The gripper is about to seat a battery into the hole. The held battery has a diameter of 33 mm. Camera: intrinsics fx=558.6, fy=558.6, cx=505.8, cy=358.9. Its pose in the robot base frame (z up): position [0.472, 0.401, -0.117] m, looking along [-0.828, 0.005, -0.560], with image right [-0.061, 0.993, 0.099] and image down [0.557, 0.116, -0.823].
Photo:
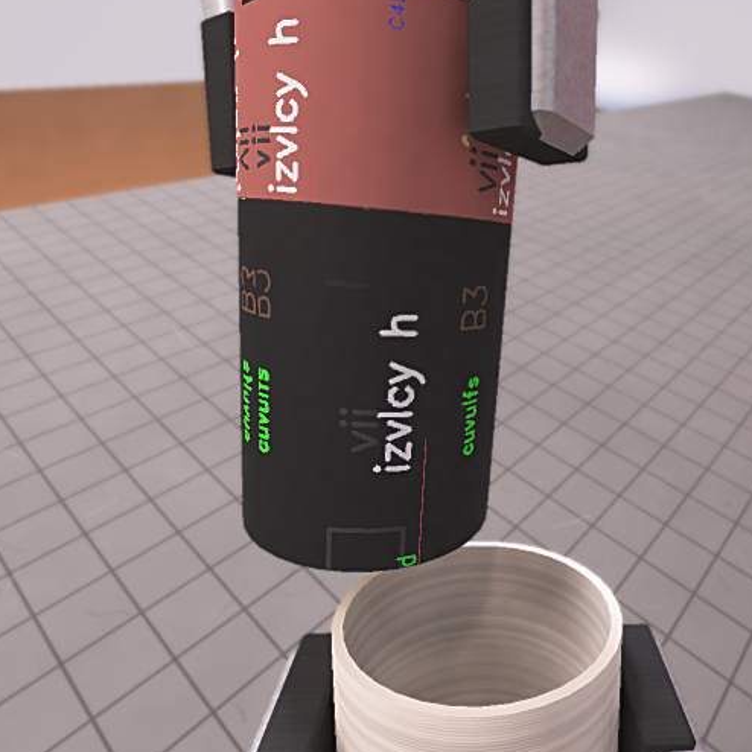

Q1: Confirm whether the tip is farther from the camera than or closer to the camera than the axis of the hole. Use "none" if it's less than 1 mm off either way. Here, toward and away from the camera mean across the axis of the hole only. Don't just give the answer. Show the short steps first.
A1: Tip at (371, 505), hole at (478, 607)
Gap along the axis ≈ 10.9 mm
Pushed straight in, it lands at (373, 577)
Its miss has a component of 38.9 px farther from the camera
Scale that way ≈ 3.99 px/mm
Offset = 38.9 / 3.99 = 9.7 mm
So: farther

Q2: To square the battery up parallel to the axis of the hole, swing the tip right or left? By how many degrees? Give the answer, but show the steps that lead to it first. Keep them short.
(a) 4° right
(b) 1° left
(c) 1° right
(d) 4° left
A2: Tip at (371, 505)
50 mm back along its center line: (385, 131)
If it were straight, that would be at (358, 135)
The difference has a component of 29.4 px right
At about 8.17 px/mm, that's 29.4 / 8.17 = 3.6 mm
Its back end leans asin(3.6 / 50) = 4° that way, so its tip points left
So: a

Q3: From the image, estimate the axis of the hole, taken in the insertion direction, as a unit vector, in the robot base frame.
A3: [0.43, 0.11, -0.90]

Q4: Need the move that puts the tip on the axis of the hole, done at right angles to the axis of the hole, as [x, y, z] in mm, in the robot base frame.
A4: [5.8, 15.5, 4.7]

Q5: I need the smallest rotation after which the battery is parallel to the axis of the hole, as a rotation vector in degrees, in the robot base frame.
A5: [5, -4, 2]

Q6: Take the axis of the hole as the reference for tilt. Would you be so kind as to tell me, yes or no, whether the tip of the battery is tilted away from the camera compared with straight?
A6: Yes

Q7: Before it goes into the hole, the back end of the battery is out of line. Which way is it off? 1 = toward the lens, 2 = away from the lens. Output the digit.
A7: 1

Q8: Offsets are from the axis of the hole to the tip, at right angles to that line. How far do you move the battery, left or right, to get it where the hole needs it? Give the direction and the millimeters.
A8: 14.2 mm right

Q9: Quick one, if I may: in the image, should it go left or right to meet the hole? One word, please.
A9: right

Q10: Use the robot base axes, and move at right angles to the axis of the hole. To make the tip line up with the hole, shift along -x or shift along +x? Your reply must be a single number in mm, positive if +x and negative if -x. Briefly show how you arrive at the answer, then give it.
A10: Move right ≈ 14.2 mm, along [-0.20, 0.98, 0.03]
Move farther from the camera ≈ -9.7 mm, along [-0.88, -0.17, -0.44]
x: 14.2 × -0.2 + -9.7 × -0.88 = 5.7 mm
So: 5.7

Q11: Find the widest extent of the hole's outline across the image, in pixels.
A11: 267 px

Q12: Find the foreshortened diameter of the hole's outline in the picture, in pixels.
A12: 160 px

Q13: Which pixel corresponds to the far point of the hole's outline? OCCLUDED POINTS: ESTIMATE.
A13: (467, 546)

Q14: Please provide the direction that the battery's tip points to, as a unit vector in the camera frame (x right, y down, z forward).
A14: [-0.09, 0.97, 0.21]

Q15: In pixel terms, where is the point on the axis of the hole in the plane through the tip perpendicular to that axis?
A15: (478, 529)
